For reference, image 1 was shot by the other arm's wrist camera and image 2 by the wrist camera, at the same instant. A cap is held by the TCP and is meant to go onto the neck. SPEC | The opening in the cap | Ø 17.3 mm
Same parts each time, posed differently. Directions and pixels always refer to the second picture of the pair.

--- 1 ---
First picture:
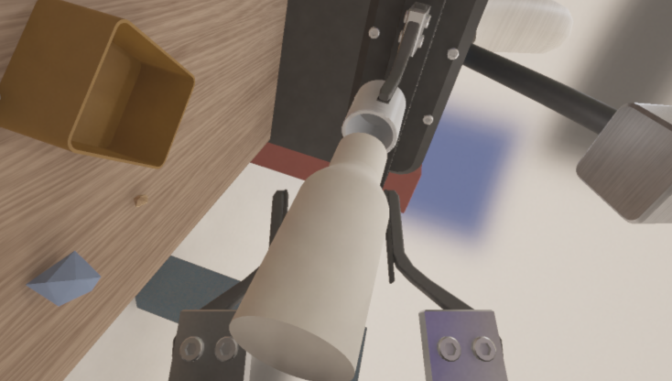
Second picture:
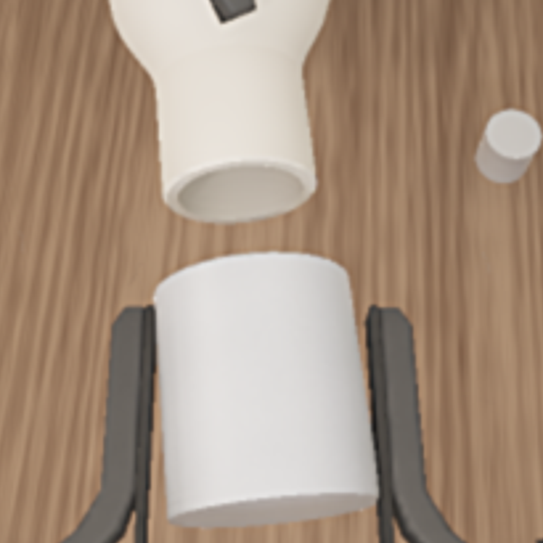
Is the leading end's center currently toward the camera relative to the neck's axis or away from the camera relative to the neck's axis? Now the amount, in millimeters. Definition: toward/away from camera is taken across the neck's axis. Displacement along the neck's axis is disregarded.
0.0 mm
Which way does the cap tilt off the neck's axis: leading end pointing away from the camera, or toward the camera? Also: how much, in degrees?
0.0°
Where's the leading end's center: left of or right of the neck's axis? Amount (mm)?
Right, 0.1 mm
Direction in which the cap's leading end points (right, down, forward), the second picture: [-0.09, -0.90, 0.43]

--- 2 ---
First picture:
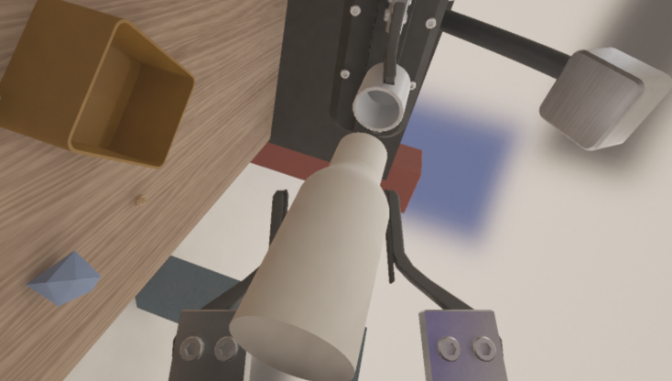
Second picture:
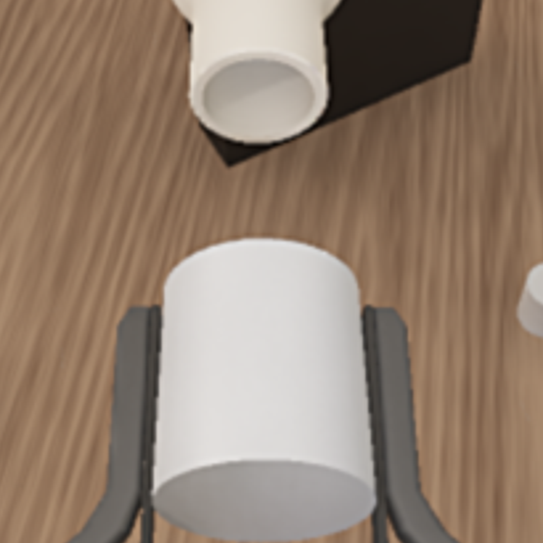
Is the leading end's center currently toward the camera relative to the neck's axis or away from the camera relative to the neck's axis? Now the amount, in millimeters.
0.0 mm
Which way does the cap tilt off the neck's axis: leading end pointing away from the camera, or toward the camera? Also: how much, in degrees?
0.0°
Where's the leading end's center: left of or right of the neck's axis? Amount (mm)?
0.0 mm
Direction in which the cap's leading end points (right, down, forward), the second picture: [0.00, -0.78, 0.62]

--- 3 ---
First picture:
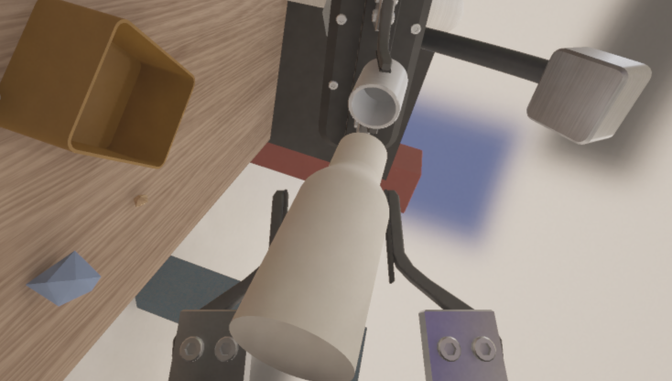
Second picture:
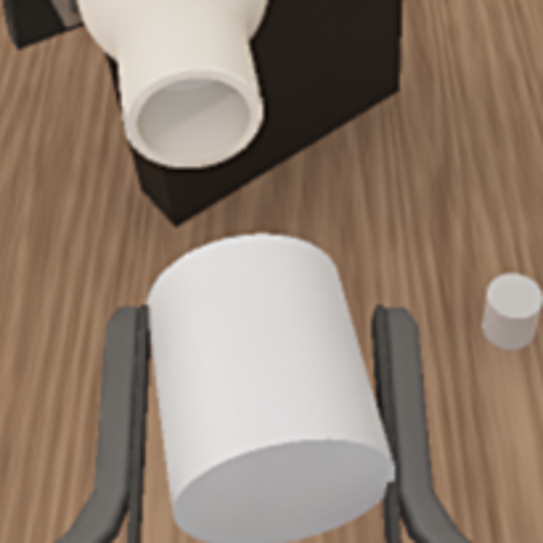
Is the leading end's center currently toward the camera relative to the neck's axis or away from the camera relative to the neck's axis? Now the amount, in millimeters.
Away, 1.8 mm
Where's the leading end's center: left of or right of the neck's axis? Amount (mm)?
Right, 2.2 mm
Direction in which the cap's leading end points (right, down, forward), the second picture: [-0.16, -0.73, 0.67]

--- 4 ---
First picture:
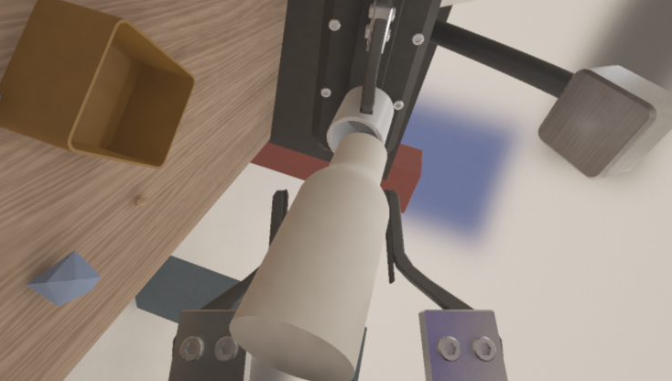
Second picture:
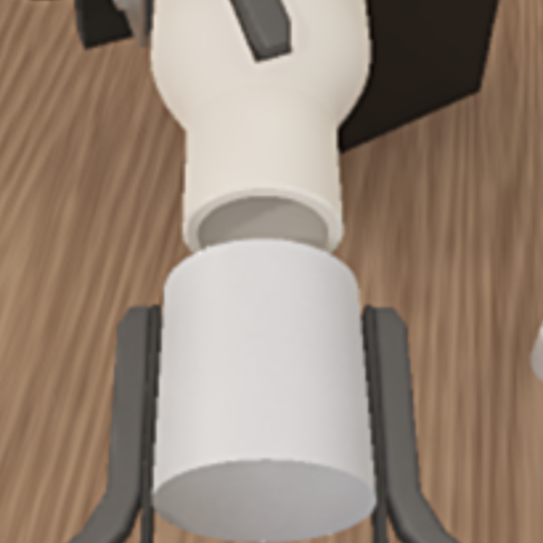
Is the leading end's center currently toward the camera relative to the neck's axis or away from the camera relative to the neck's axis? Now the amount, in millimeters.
Away, 3.8 mm
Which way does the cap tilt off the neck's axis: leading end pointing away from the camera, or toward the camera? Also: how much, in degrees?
0.0°
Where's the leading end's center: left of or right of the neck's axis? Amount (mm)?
Left, 0.3 mm
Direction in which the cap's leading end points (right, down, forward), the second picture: [0.00, -0.78, 0.62]

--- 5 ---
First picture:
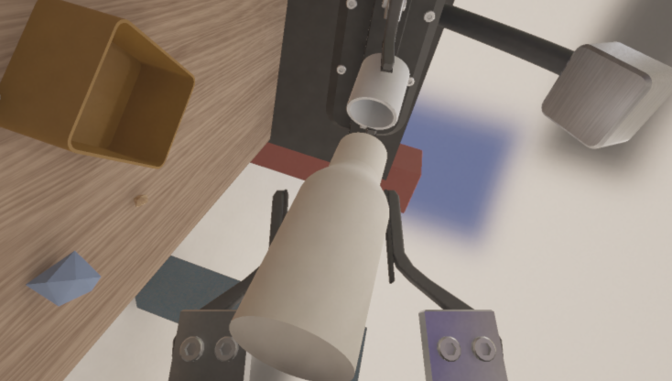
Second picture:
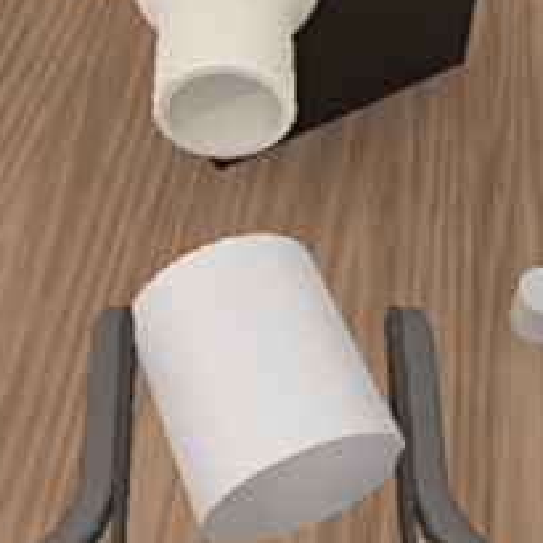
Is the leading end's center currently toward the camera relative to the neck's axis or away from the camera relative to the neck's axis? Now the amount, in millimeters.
Away, 1.7 mm
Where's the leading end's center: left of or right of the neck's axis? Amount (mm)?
0.0 mm
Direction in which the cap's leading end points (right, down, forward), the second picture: [-0.35, -0.74, 0.58]
